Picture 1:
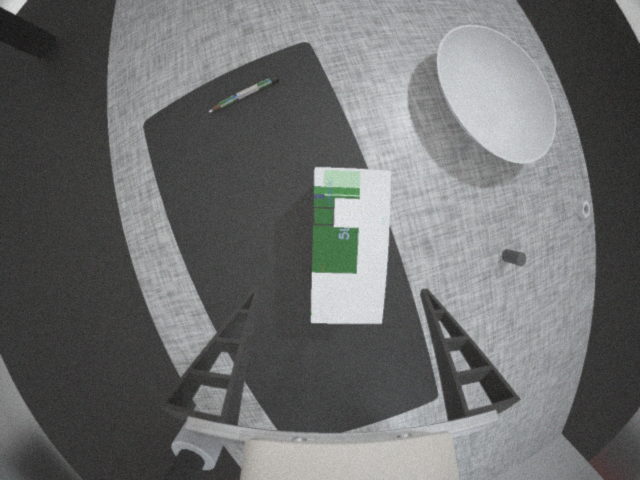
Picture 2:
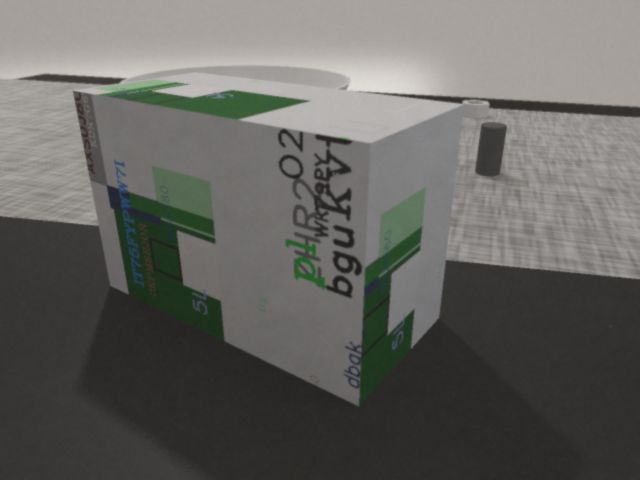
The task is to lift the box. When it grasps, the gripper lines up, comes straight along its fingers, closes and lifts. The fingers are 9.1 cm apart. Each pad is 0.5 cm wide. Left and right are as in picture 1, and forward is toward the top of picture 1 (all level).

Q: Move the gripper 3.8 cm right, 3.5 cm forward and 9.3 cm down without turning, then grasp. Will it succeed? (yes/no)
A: no

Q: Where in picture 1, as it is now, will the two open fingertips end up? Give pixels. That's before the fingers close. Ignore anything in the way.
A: (327, 221) and (425, 223)

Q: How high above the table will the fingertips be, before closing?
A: 6.3 cm

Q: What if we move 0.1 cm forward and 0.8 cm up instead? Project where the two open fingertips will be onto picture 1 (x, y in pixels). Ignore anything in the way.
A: (256, 293) and (425, 294)

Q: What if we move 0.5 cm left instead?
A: (252, 290) and (413, 291)

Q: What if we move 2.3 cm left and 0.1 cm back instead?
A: (222, 290) and (382, 294)

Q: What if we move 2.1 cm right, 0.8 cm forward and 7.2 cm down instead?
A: (307, 255) and (415, 255)

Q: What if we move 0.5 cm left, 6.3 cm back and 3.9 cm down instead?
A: (271, 351) and (388, 352)

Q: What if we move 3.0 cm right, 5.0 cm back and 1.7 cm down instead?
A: (315, 353) and (442, 347)

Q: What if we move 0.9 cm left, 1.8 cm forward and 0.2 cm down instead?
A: (243, 259) and (406, 261)

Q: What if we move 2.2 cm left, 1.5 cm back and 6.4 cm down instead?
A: (253, 283) and (366, 285)
